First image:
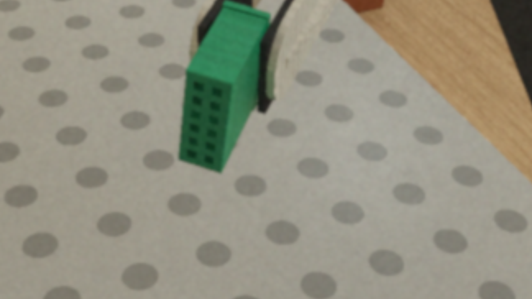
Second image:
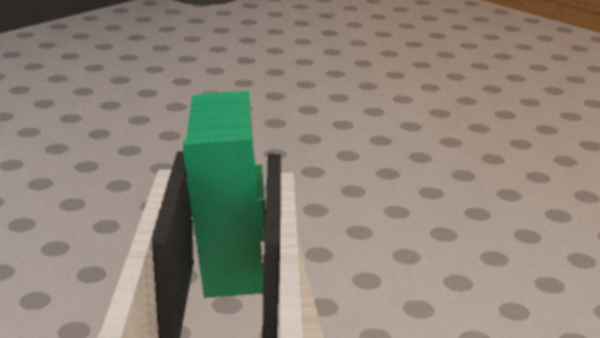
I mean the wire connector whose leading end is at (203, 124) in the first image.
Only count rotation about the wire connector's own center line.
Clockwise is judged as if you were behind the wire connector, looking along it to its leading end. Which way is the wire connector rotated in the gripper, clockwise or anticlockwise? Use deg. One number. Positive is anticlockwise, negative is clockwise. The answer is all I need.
5
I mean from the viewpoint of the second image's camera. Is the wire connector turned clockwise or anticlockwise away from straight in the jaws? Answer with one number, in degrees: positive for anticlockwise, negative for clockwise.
5
